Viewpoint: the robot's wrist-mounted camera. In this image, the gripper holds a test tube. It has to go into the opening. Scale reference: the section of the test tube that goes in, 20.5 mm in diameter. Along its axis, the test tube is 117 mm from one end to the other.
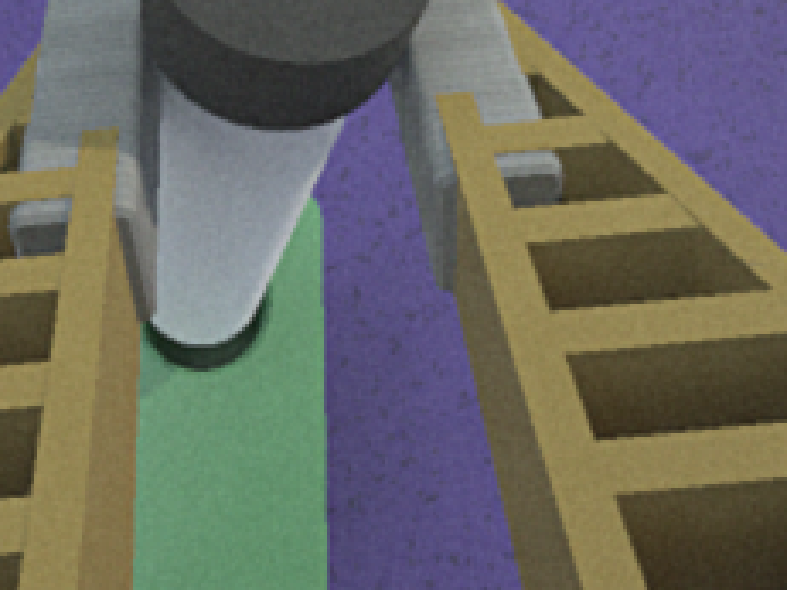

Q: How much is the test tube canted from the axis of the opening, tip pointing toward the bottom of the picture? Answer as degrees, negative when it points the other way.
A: 4

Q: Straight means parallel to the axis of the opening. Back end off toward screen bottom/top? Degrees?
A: Toward screen top, 4°

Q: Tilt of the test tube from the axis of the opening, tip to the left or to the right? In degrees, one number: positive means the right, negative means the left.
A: -5

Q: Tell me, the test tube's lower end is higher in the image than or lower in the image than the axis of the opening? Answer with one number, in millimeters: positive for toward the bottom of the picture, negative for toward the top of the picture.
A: -1.5

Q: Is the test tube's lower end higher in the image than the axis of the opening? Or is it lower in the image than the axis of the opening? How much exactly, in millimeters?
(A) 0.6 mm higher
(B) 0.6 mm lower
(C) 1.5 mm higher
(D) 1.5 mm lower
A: C

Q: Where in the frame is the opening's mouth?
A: (201, 302)

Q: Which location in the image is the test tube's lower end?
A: (200, 283)

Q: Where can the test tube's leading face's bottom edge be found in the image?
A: (199, 339)

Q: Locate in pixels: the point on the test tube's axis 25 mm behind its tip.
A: (211, 242)

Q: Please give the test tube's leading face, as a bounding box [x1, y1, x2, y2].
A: [146, 229, 253, 339]

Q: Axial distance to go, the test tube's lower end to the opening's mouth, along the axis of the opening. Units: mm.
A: Unclear from nearly end-on: probably 0 to 22 mm. A side view would settle it.

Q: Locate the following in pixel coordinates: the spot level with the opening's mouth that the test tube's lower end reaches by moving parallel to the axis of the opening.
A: (201, 293)

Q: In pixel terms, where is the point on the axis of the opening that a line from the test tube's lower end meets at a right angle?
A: (200, 292)
